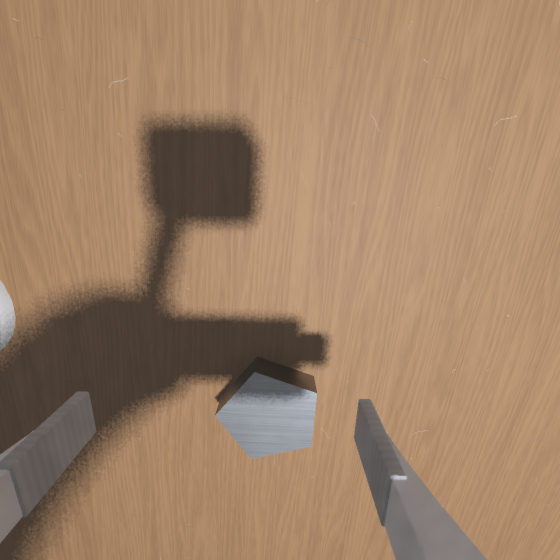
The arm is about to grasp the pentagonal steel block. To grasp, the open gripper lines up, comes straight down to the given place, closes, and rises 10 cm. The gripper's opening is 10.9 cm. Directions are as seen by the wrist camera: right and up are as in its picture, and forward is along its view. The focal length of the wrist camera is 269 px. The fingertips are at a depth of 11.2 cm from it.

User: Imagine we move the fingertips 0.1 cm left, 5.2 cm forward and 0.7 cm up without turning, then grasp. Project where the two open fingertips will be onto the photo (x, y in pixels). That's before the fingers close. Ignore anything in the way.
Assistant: (150, 358) and (330, 363)

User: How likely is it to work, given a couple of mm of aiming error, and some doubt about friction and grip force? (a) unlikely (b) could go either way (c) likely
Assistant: a

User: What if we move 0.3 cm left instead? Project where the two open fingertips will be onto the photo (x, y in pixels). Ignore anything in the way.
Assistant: (85, 411) and (347, 418)

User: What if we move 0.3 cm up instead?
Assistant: (93, 404) and (355, 411)

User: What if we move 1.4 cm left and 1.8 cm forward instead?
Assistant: (90, 393) and (317, 399)

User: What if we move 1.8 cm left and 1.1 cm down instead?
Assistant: (50, 438) and (313, 445)
